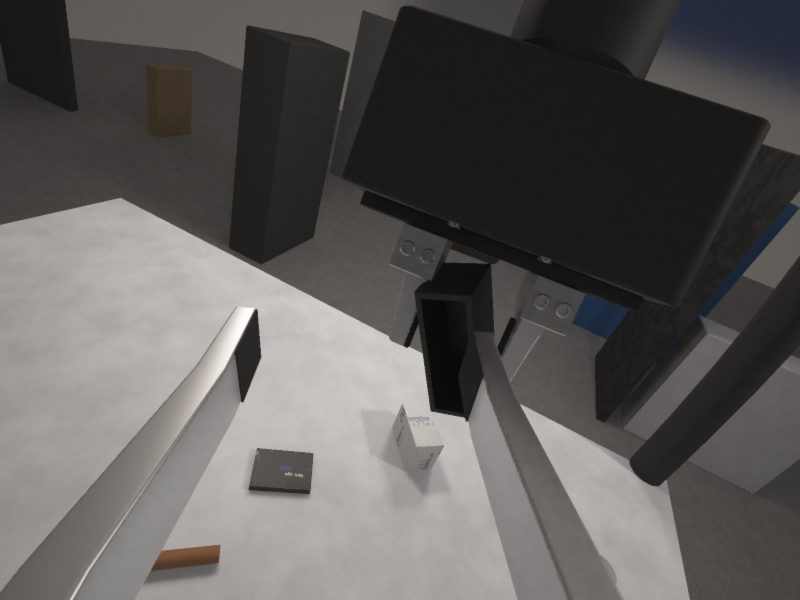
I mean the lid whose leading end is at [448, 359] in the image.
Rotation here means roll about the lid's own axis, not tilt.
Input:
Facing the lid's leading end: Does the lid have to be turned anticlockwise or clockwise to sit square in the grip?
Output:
Clockwise

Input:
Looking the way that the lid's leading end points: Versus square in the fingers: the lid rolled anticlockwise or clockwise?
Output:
Clockwise

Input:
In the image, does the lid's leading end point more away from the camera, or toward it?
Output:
Toward
